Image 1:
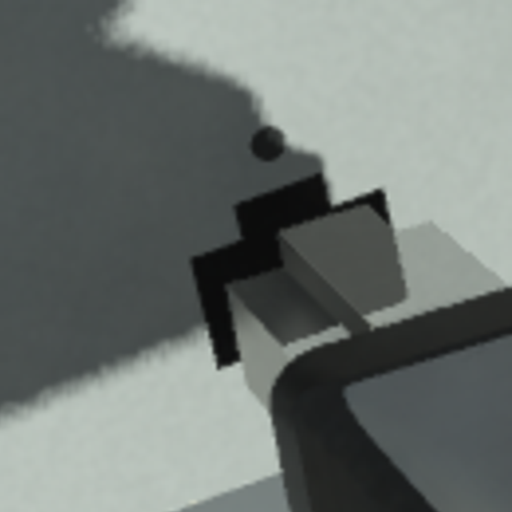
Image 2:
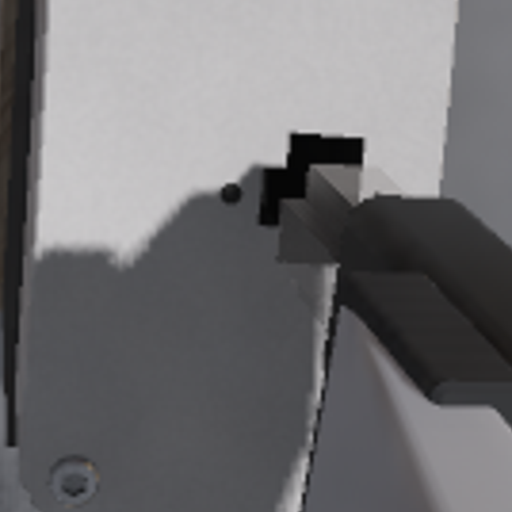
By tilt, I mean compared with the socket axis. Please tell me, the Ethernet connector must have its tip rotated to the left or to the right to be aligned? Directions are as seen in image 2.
To the right.
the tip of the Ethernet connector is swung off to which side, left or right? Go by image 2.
left
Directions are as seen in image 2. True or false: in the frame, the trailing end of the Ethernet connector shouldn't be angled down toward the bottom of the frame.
True
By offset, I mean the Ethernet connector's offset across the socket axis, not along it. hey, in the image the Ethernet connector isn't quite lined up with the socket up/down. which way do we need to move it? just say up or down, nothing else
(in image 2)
up
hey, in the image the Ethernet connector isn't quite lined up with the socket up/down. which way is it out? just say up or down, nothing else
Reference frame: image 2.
down
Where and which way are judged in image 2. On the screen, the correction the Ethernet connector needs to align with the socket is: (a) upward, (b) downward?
(a) upward
